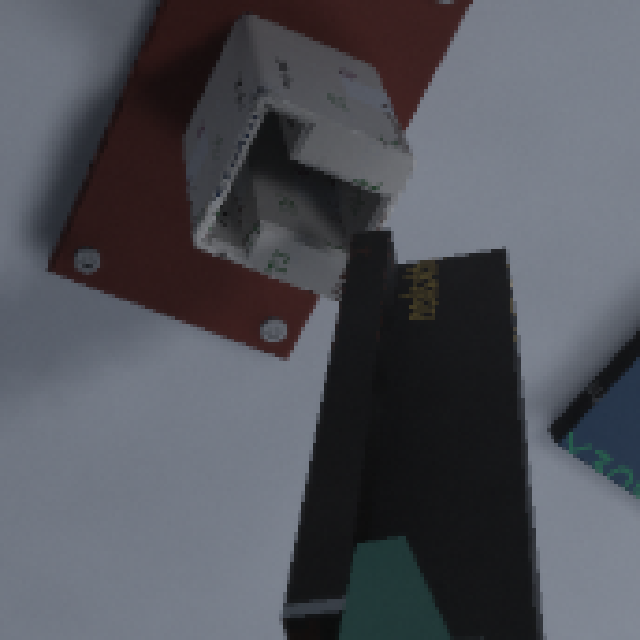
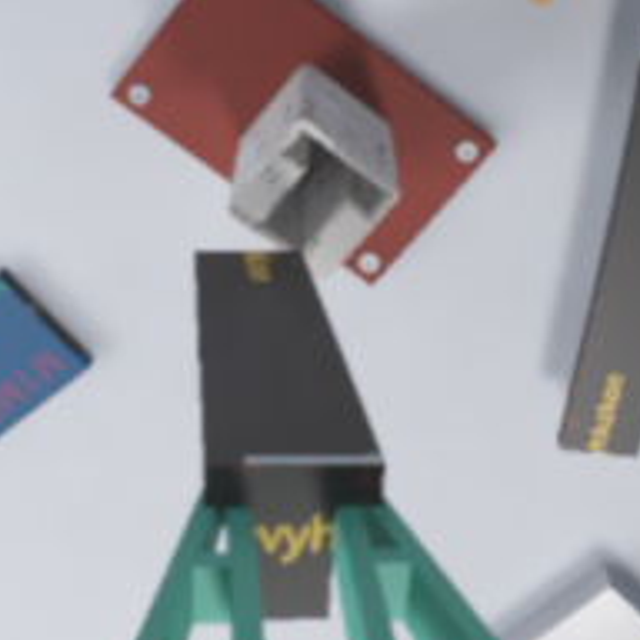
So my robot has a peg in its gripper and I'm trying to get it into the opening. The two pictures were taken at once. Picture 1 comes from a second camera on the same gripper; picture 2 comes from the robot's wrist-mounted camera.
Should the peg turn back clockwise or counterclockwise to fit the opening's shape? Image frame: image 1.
clockwise
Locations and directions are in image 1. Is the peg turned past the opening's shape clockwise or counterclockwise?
counterclockwise
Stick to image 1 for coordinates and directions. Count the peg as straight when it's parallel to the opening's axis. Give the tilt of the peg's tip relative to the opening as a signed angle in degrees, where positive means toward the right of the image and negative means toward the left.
+8.7°
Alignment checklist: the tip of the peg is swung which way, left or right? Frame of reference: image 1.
right
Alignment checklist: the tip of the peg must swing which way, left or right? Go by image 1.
left
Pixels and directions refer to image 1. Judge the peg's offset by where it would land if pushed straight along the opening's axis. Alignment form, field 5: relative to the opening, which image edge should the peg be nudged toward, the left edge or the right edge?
Left edge
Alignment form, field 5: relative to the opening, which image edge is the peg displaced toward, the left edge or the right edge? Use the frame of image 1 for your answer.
Right edge
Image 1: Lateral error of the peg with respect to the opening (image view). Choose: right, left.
Right
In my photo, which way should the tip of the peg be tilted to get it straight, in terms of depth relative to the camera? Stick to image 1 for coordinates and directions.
Toward the camera
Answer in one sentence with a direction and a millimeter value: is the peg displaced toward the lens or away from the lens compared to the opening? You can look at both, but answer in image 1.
It is displaced 13.8 mm away from the lens.
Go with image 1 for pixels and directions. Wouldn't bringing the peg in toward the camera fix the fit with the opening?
Yes
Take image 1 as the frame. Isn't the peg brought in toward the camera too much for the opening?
No
